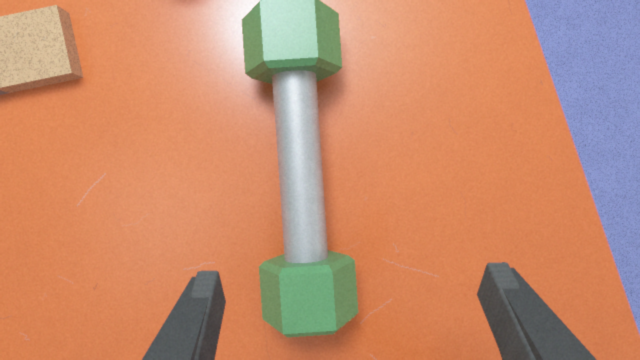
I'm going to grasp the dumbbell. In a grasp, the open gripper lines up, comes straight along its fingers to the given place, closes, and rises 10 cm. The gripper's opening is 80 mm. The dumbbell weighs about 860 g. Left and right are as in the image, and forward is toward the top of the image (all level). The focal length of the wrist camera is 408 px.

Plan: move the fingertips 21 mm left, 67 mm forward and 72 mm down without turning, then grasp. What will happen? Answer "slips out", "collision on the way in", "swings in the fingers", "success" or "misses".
misses

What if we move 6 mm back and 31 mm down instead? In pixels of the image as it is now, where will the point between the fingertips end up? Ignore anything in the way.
(345, 275)

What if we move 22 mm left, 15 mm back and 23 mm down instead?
(286, 305)

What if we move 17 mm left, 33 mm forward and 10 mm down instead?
(297, 174)

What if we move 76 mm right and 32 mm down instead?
(539, 259)

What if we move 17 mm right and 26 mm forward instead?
(407, 198)

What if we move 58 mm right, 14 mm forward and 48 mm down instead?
(478, 220)
